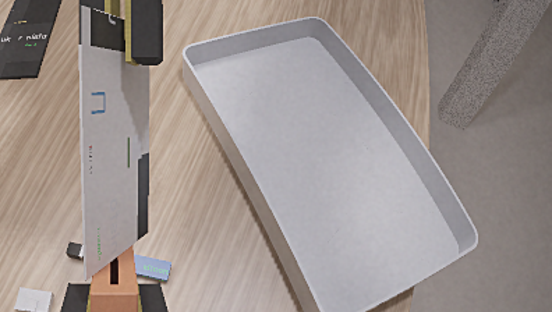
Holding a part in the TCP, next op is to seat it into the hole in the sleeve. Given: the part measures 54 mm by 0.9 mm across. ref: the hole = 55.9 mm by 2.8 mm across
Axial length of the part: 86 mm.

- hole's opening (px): (114, 253)

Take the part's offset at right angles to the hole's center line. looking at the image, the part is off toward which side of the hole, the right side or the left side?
the right side

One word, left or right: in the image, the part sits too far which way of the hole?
right

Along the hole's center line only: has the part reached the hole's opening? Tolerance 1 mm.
yes

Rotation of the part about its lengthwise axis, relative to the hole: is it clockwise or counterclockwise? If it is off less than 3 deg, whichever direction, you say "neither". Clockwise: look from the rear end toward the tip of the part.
clockwise

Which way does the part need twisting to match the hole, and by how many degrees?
Counterclockwise, 26°
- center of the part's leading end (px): (120, 253)

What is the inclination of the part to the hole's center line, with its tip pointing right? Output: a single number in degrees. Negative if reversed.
0
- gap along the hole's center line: 0.2 mm
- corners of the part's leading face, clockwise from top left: (86, 278), (145, 233), (147, 233), (88, 279)
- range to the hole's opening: 16.4 cm

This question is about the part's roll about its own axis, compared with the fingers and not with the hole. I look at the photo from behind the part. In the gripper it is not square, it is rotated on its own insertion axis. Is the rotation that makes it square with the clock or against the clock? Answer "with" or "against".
against
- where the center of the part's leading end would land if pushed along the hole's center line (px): (120, 253)
